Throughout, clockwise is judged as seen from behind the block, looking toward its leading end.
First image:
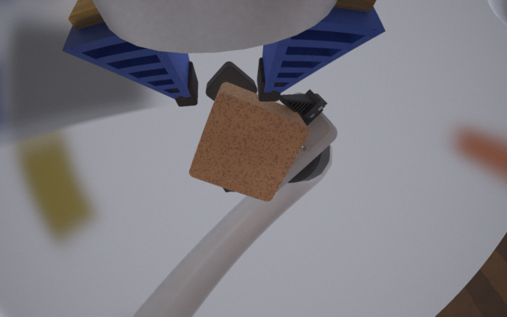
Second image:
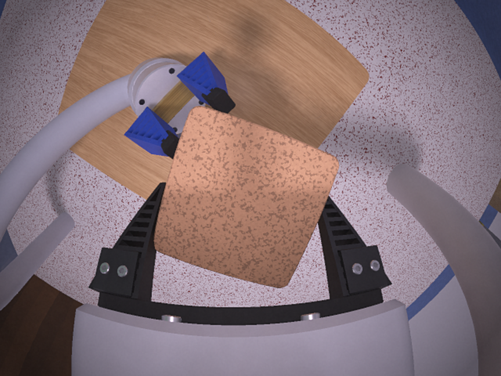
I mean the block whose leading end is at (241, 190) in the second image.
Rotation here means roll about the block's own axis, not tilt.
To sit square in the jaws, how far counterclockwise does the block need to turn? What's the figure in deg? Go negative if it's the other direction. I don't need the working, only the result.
19
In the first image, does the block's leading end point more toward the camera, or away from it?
toward
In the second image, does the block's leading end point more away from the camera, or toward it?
away
